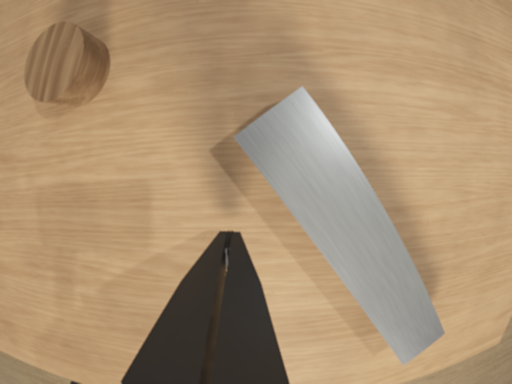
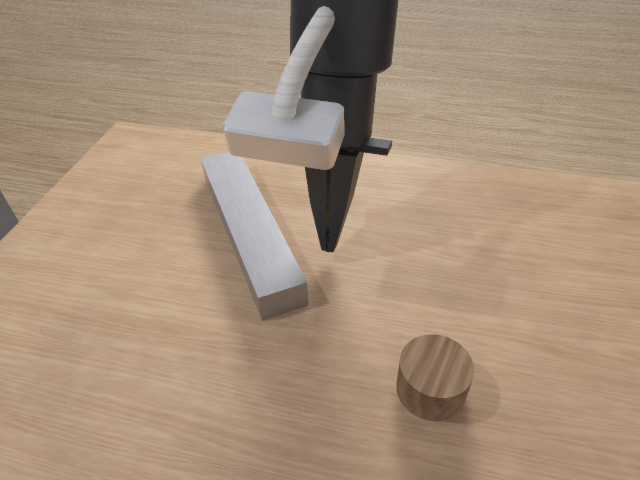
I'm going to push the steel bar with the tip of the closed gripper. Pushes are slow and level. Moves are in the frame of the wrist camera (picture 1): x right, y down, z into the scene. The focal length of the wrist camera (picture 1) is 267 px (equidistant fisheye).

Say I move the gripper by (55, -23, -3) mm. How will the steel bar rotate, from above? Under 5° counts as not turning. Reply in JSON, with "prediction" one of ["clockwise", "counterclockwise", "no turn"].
{"prediction": "clockwise"}
